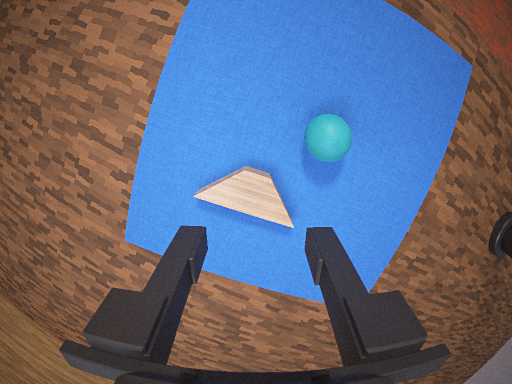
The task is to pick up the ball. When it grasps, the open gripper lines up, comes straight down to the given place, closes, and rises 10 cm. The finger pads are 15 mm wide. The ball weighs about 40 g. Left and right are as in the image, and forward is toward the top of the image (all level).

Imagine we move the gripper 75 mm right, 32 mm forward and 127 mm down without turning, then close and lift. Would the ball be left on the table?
No

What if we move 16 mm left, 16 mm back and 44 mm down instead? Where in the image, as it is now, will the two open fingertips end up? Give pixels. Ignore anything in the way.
(198, 227) and (272, 228)

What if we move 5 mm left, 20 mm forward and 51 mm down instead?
(211, 179) and (288, 180)

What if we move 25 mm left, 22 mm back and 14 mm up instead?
(164, 280) and (260, 285)

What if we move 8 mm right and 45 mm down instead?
(229, 207) and (305, 208)
